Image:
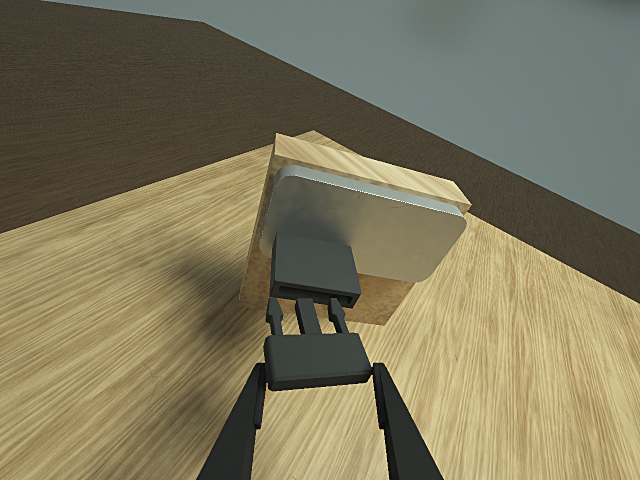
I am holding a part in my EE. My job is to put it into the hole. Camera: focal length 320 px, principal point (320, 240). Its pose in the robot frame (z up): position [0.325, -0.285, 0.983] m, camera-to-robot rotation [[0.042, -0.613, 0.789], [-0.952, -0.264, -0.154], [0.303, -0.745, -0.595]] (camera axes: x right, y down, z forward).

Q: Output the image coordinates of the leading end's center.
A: (303, 302)
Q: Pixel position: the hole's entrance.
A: (316, 295)
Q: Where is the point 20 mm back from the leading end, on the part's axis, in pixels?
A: (312, 339)
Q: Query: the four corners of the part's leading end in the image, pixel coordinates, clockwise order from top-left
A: (269, 297), (337, 298), (333, 306), (266, 306)
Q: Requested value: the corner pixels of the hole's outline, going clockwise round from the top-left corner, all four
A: (280, 285), (353, 296), (349, 304), (277, 294)
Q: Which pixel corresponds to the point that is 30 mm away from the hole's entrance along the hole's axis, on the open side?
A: (321, 353)
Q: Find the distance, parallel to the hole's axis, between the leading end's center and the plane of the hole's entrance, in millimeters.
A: 5.1 mm
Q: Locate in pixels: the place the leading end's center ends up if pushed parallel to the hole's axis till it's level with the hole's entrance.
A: (302, 293)
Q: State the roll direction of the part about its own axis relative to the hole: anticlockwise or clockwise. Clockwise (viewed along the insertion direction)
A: Anticlockwise
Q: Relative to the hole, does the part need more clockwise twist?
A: Yes.
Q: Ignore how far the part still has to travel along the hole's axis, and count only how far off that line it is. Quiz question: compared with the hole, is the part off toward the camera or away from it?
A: Toward it
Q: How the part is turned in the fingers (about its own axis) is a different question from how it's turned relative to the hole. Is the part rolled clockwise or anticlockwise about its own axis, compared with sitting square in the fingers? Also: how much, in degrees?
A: 16 degrees clockwise
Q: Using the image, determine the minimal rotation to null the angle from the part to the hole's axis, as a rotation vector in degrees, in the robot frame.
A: [1, -4, -8]
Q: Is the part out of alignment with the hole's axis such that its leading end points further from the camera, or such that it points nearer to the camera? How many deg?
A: 2 degrees further
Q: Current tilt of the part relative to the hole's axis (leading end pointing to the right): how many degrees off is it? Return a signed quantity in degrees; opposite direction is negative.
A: -9
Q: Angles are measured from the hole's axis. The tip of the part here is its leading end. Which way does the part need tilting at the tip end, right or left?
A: Right
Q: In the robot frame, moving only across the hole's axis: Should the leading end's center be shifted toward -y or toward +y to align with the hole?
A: -y
